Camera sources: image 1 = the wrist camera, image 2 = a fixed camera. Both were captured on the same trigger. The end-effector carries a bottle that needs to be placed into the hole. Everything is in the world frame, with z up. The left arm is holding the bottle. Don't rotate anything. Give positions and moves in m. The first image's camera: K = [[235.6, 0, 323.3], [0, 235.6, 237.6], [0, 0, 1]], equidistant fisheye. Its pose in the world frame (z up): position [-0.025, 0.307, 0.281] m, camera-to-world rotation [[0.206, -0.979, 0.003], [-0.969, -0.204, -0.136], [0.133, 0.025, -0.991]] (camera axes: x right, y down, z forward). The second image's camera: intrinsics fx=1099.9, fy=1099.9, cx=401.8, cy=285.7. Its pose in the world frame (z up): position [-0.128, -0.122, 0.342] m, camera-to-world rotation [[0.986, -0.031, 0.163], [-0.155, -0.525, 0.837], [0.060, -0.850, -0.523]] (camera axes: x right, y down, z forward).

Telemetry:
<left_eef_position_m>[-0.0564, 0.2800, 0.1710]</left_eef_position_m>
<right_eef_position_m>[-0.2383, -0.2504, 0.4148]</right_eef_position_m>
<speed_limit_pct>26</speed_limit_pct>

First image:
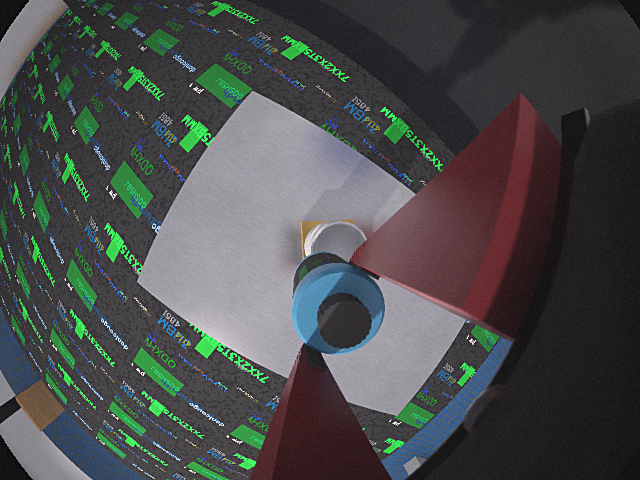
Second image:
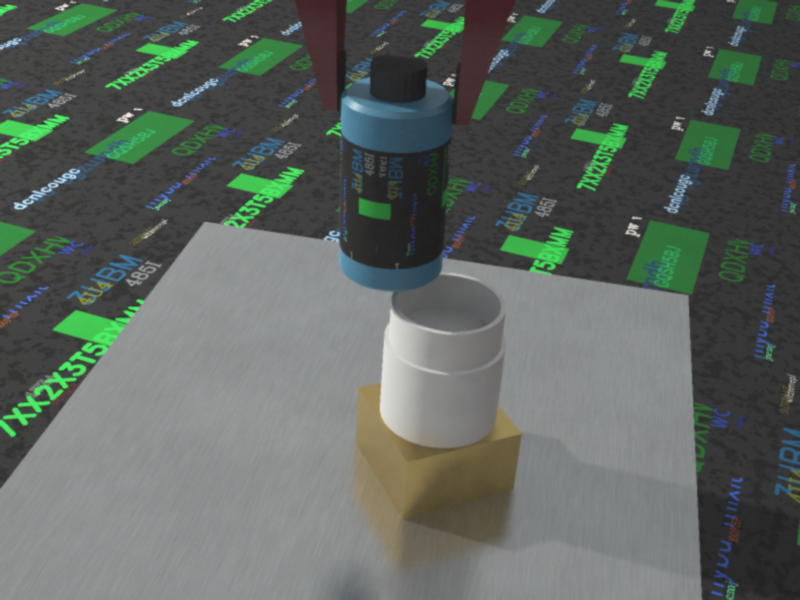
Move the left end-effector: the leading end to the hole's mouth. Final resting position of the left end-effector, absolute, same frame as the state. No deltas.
[-0.0324, 0.2682, 0.1601]
